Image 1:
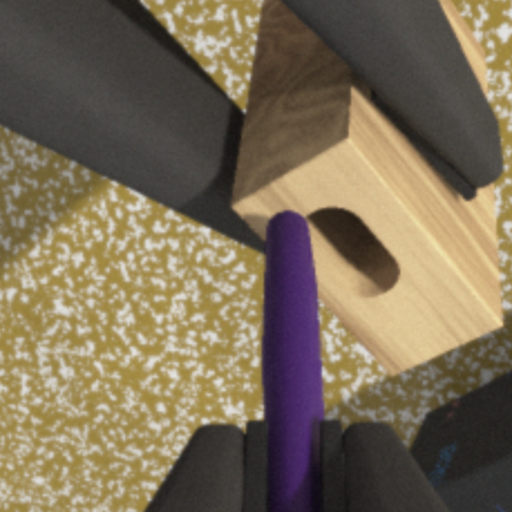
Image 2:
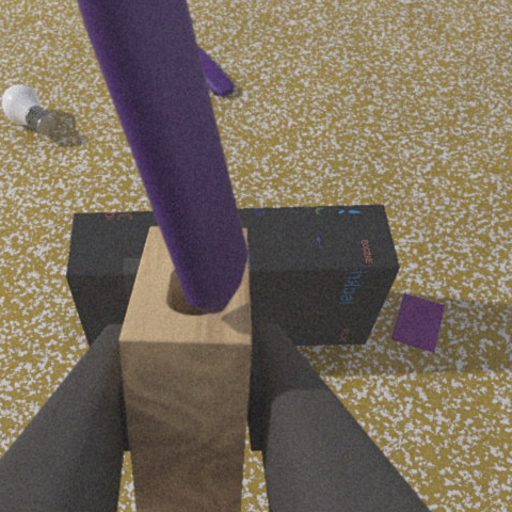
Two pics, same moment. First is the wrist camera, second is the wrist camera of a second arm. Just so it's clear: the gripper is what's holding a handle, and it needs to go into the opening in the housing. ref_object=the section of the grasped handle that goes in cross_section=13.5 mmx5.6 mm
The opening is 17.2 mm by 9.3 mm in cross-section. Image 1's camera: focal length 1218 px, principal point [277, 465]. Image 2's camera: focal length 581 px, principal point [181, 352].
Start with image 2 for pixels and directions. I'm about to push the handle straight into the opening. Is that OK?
Not yet. Tilt the handle's tail end 14 degrees to the right and 12 degrees further from the camera, pivoting on its leading end. Twist it 28 degrees anticlockwise, as seen from its tail end. Shift the handle 4 mm to the left and 7 mm further from the camera. Then guide it straight in.
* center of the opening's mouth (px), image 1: [349, 253]
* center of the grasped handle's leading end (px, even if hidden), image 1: [291, 247]
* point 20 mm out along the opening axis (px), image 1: [344, 358]
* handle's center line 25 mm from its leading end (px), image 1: [292, 330]
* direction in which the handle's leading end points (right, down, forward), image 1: [0.01, -0.53, 0.85]
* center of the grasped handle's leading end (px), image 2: [223, 294]
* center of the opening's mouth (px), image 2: [196, 287]
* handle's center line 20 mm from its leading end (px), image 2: [188, 180]
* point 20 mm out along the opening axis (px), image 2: [196, 165]
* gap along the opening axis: 3 mm
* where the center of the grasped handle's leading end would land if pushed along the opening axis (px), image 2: [223, 311]
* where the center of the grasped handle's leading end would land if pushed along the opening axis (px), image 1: [293, 234]
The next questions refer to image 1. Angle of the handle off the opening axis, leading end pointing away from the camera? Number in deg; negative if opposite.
18
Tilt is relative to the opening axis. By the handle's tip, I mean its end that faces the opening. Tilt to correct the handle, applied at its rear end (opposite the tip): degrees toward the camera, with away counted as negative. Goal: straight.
-18°
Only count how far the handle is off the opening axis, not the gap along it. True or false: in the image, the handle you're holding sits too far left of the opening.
True
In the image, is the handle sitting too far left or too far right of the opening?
Left
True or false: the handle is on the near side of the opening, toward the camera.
True
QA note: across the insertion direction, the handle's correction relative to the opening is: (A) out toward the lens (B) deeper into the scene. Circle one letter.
B
